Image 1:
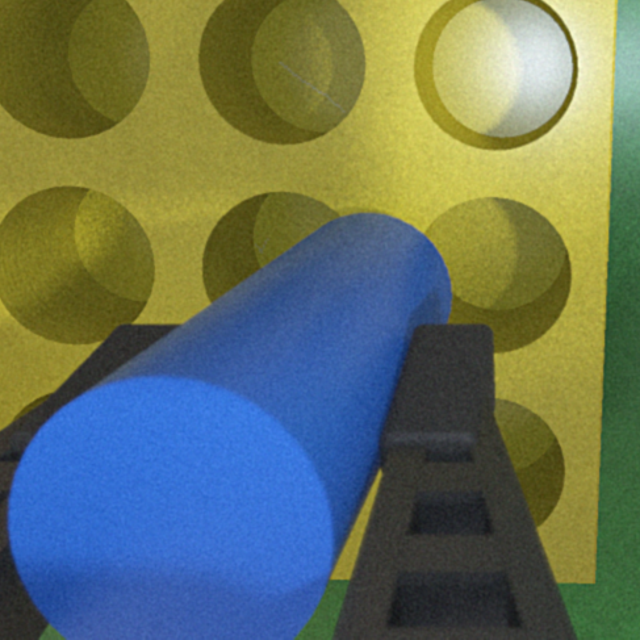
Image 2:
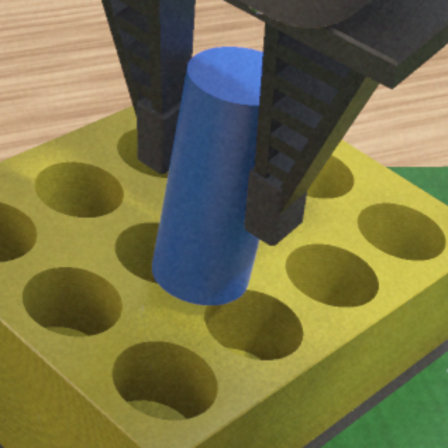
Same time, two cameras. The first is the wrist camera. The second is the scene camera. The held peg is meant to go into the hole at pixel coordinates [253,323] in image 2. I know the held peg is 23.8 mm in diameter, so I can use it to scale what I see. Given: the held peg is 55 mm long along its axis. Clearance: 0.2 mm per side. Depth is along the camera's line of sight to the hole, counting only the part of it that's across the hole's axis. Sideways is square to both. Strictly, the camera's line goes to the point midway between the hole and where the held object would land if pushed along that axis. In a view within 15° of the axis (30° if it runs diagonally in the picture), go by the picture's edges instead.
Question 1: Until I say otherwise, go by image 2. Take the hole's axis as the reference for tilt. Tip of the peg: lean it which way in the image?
Left

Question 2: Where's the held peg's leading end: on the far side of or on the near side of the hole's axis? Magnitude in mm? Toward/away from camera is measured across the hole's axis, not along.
7 mm to the far side

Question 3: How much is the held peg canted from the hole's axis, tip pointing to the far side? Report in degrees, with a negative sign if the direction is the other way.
0
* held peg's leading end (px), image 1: [369, 293]
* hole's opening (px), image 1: [491, 276]
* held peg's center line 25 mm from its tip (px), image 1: [310, 364]
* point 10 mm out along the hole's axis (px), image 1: [487, 296]
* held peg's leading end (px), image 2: [200, 272]
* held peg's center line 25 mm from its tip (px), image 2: [218, 189]
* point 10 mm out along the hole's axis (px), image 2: [263, 293]
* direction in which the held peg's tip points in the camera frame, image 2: [-0.08, 0.75, 0.65]
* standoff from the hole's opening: 4 mm
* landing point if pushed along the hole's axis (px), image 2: [196, 286]
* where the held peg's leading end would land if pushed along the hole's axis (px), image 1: [376, 284]
